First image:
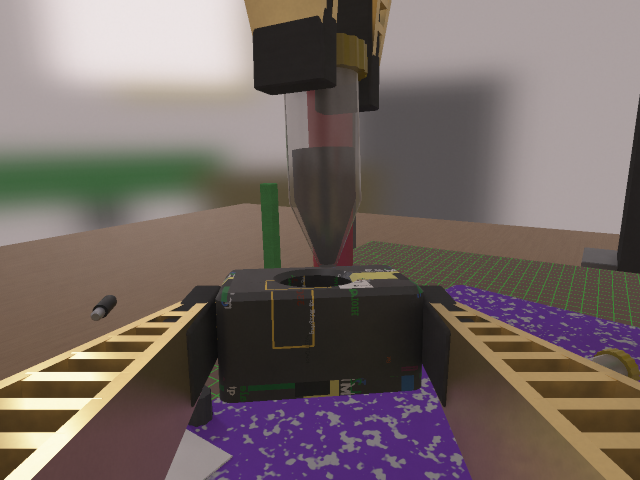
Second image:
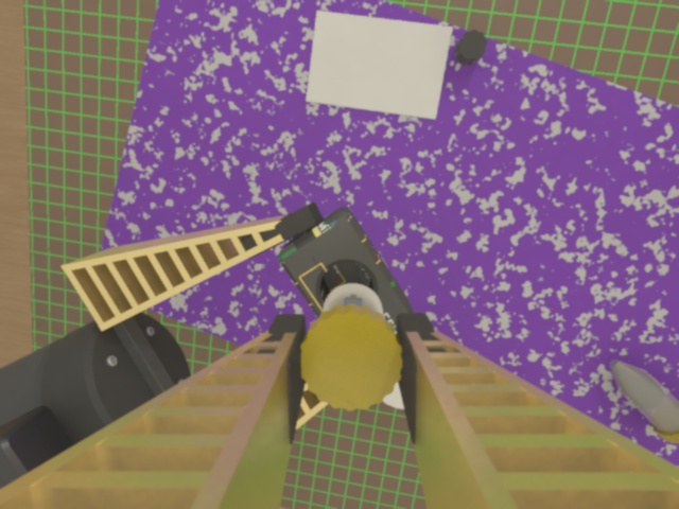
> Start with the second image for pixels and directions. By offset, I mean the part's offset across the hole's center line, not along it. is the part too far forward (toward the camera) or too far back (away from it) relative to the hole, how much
too far back, 2.9 mm
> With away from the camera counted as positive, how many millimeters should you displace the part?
-2.9 mm
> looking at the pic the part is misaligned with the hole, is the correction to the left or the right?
to the left
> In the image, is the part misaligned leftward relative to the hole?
No
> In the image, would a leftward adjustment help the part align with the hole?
Yes
